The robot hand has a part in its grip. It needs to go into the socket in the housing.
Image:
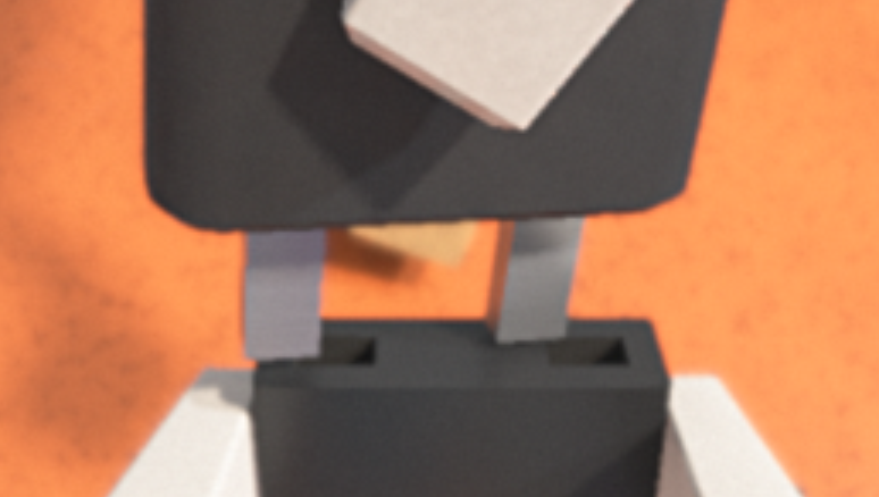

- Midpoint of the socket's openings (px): x=461, y=351
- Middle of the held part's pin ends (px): x=403, y=339
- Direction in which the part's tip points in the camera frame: [-0.14, 0.87, 0.48]
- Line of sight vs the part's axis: 53 degrees
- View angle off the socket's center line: 57 degrees
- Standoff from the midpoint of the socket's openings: 0.0011 m
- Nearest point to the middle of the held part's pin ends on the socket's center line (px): x=461, y=340
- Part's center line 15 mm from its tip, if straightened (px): x=403, y=184
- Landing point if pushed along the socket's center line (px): x=403, y=350
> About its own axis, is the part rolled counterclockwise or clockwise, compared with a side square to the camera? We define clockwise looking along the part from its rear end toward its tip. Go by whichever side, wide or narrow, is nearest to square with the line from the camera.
Counterclockwise
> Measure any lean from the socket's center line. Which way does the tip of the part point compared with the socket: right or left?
Left
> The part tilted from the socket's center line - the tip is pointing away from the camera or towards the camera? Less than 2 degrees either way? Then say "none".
Away
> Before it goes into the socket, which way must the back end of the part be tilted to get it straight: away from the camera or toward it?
The back end must be tilted 4° away from the camera.
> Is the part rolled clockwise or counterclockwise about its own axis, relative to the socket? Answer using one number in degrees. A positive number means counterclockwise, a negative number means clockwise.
13
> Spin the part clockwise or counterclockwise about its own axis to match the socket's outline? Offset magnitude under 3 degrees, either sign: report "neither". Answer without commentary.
Clockwise
